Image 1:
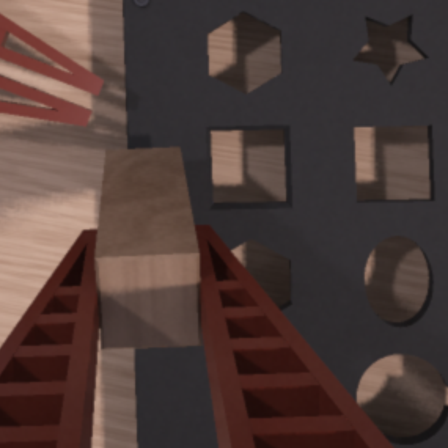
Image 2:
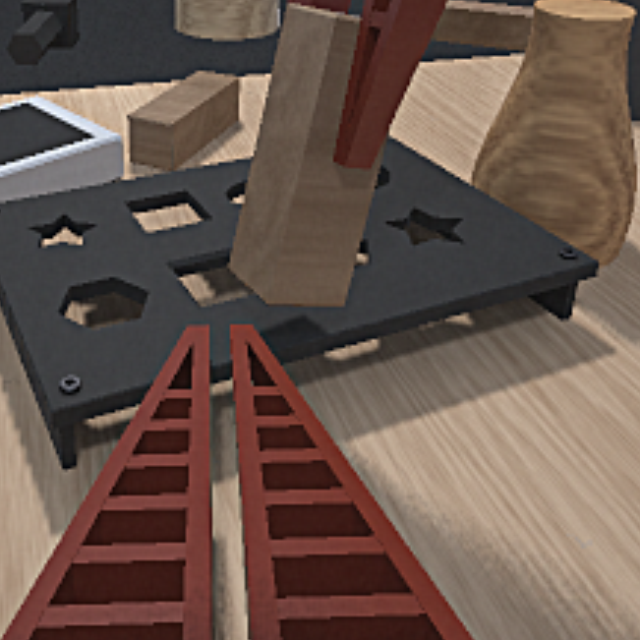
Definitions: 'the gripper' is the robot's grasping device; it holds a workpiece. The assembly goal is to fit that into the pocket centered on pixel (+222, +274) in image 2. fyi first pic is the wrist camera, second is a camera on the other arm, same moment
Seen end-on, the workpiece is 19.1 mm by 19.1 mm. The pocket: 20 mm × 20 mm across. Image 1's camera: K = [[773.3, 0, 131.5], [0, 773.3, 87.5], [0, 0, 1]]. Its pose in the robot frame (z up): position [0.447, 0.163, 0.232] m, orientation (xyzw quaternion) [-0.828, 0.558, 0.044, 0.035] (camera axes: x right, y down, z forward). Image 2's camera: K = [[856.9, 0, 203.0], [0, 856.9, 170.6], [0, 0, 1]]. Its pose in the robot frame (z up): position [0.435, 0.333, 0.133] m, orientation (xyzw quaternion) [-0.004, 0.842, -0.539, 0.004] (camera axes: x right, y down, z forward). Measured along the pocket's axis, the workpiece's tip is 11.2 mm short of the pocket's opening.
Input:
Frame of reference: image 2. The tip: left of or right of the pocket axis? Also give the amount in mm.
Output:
right, 14.5 mm

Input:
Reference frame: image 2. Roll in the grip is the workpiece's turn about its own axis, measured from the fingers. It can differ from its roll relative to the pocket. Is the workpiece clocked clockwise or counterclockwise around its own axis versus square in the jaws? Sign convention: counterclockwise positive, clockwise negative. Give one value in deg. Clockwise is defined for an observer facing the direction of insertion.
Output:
0

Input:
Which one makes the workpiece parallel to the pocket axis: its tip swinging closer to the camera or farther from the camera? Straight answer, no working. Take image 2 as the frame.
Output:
farther

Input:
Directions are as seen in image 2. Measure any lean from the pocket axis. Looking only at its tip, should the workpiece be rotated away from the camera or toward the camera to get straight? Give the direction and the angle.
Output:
Away from the camera, 12°

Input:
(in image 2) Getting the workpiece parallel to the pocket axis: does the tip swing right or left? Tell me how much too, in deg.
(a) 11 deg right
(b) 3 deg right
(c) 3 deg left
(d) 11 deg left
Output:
a

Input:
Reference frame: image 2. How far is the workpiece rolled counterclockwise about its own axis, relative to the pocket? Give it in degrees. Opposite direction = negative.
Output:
0

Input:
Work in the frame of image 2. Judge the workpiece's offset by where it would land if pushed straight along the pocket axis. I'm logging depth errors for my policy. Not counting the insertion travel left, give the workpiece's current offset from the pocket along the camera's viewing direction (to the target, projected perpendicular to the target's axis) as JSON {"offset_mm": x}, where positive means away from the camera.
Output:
{"offset_mm": -23.5}

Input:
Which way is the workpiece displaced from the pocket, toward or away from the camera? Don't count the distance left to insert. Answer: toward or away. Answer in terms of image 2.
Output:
toward

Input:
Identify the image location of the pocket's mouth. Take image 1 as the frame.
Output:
(248, 167)

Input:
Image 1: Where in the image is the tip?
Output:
(144, 182)

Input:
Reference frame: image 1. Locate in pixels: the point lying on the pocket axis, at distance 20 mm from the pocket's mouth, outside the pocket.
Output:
(252, 175)

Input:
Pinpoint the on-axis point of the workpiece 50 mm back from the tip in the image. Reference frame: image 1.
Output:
(148, 276)

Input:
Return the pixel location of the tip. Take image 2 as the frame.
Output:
(284, 288)

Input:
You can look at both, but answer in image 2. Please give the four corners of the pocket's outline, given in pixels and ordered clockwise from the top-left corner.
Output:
(171, 263), (241, 248), (276, 285), (202, 303)

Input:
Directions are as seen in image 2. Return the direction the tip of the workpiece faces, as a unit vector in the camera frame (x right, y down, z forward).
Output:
[-0.20, 0.95, 0.22]

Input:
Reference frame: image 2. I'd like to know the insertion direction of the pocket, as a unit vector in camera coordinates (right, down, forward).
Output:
[0.00, 0.91, 0.42]

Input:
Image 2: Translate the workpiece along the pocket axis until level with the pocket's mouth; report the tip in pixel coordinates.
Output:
(282, 331)

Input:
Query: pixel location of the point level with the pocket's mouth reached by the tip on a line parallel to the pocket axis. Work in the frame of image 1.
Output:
(148, 177)
